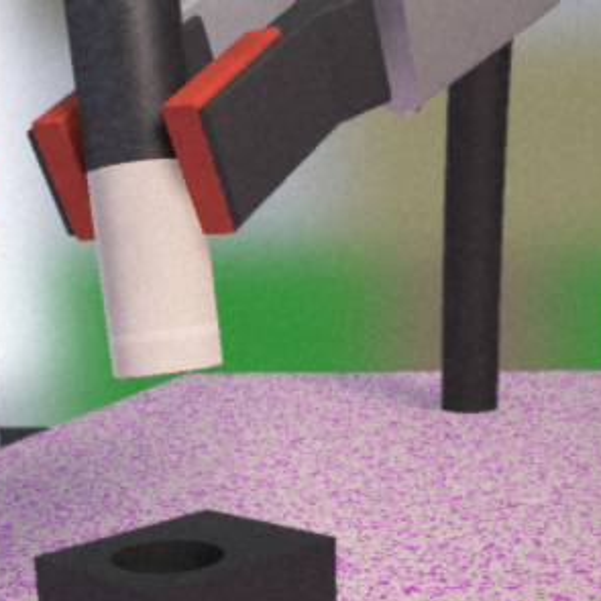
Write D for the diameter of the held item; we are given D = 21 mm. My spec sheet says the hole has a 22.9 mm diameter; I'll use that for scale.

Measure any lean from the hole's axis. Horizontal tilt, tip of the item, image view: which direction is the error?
Right
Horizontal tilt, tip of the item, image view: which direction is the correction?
Left
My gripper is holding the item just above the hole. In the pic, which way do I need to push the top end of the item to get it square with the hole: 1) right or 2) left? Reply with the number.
1
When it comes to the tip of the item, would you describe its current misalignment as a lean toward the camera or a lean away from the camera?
Toward
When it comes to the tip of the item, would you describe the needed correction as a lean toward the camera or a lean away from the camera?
Away
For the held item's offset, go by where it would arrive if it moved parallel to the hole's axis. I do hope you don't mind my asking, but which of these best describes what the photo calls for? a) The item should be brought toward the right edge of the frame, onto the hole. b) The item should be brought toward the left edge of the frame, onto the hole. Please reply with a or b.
b
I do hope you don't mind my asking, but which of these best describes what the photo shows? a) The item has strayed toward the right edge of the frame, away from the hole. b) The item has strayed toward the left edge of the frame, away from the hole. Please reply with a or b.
a
